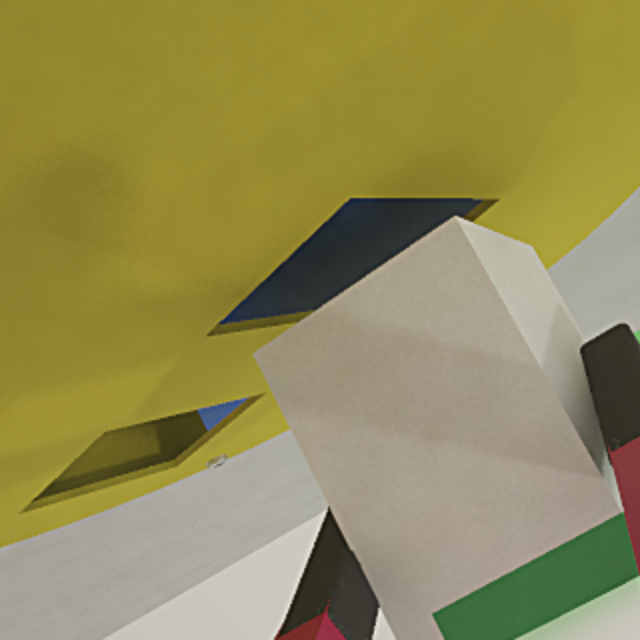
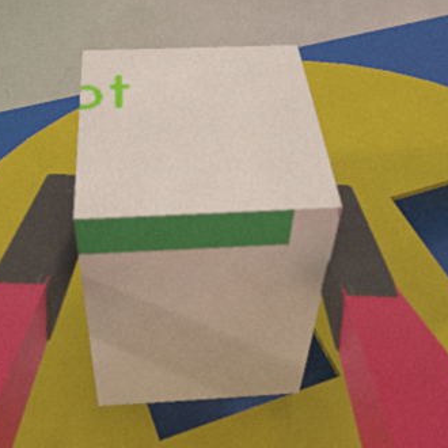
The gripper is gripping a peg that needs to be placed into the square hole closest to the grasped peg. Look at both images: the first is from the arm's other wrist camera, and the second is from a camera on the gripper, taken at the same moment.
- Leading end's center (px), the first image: (404, 295)
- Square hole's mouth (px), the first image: (358, 265)
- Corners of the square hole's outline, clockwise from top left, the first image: (203, 337), (350, 197), (501, 198), (364, 311)
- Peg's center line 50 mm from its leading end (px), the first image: (547, 558)
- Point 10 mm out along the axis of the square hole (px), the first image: (384, 313)
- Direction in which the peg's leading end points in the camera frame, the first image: [-0.48, -0.86, 0.17]
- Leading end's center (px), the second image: (192, 312)
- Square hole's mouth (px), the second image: (217, 325)
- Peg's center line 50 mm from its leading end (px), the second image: (198, 147)
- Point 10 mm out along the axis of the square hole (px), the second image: (219, 300)
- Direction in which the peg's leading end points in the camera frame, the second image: [-0.03, 0.73, 0.68]
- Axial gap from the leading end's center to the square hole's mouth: 10.2 mm
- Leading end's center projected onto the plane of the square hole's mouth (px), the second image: (191, 338)
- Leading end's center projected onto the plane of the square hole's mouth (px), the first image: (377, 245)
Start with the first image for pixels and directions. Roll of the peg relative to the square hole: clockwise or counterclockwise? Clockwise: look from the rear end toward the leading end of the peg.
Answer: Clockwise
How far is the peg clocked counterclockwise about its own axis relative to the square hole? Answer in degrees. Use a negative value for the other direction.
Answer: -16
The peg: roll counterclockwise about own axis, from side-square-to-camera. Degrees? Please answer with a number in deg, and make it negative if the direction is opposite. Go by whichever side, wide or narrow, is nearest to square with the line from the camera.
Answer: 20
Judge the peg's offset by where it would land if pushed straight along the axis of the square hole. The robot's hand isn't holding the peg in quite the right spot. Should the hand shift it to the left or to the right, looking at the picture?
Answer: It should shift it to the left.
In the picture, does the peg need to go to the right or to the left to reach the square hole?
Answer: It needs to go to the left.
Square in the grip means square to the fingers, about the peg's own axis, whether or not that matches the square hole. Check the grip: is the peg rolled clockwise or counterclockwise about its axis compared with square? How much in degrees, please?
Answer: Counterclockwise, 6°
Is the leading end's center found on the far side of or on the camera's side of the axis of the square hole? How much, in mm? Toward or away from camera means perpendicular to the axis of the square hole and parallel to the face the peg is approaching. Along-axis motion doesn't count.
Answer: Camera's side, 4.7 mm
